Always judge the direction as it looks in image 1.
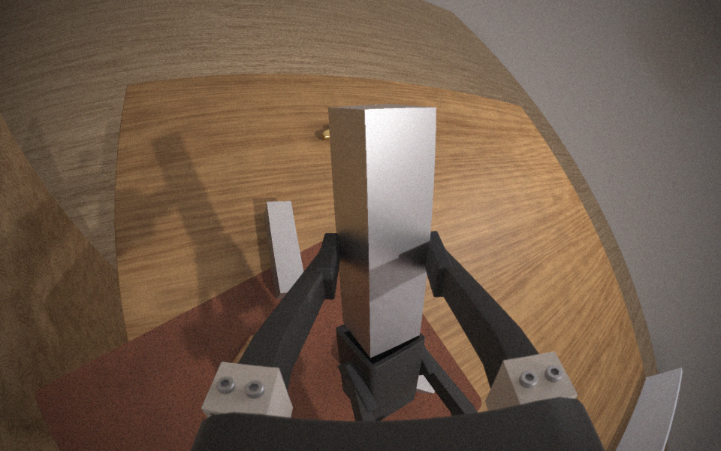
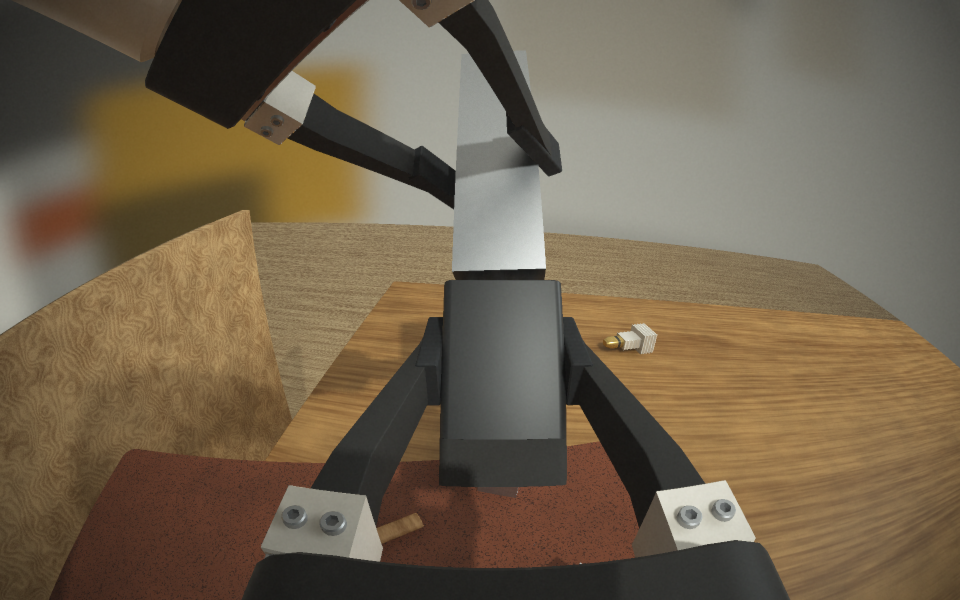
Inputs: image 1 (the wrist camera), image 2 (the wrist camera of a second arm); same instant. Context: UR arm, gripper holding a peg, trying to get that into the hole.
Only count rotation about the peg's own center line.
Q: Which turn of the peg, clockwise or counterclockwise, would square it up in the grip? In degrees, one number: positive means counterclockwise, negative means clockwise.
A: -30

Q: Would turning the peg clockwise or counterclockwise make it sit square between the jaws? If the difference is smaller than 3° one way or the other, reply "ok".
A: Clockwise
